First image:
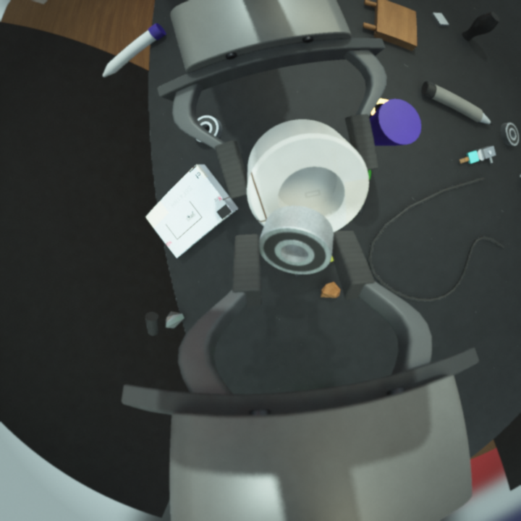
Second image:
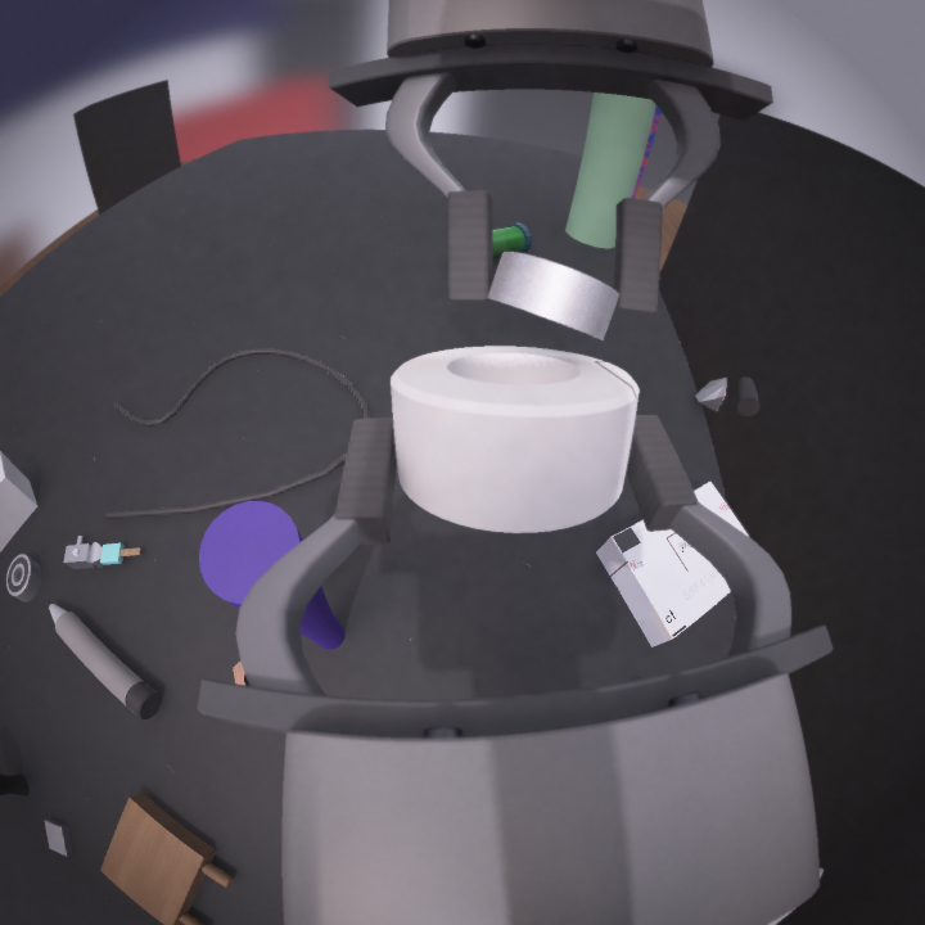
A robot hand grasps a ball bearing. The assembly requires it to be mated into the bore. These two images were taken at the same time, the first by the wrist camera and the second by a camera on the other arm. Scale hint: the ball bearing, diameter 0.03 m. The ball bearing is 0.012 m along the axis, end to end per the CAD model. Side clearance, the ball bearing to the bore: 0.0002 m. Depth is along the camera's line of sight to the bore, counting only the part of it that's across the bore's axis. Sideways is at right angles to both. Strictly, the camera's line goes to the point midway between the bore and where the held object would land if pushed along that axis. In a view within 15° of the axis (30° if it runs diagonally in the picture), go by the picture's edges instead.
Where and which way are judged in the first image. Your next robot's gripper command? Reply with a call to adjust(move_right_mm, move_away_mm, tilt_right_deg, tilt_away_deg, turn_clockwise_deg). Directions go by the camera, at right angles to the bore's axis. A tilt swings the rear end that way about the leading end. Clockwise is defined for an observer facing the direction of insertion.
adjust(9.9, -8.3, 18, -1, 0)
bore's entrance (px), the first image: (312, 197)
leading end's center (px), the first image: (298, 232)
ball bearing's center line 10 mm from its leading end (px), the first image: (295, 250)
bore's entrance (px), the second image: (513, 366)
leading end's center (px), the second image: (545, 318)
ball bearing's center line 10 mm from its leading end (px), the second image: (558, 280)
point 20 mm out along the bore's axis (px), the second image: (515, 278)
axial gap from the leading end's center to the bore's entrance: 10 mm
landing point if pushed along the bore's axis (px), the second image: (543, 358)
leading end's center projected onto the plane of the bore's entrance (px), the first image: (295, 217)
